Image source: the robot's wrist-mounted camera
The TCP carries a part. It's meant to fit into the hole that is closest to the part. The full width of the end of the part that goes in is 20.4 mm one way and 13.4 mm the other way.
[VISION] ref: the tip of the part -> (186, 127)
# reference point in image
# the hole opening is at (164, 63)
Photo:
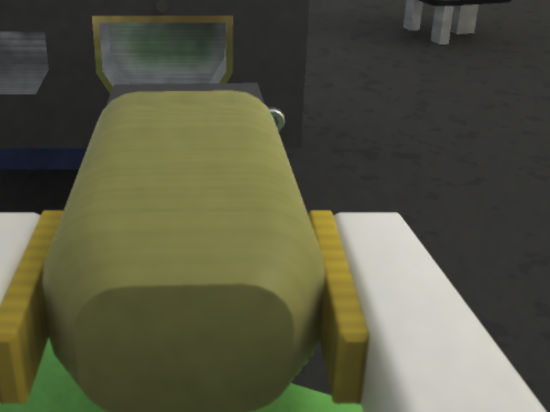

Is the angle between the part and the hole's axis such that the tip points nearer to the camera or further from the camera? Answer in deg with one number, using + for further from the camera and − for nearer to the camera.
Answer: 2.9
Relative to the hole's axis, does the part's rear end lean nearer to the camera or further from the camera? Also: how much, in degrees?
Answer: Nearer, 2.9°
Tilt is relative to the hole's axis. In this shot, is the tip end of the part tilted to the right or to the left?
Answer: It's tilted to the left.
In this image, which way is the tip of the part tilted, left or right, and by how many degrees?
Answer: Left, 1.6 degrees
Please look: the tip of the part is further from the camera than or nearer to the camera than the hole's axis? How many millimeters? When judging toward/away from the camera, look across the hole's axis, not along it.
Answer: Further, 3 mm
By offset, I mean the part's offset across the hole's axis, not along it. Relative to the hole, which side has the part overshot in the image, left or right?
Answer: Right
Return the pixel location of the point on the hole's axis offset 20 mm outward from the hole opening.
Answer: (154, 104)
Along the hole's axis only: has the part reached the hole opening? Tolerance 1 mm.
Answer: No
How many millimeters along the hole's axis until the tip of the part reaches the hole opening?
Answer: 19 mm
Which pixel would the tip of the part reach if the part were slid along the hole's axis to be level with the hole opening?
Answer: (191, 85)
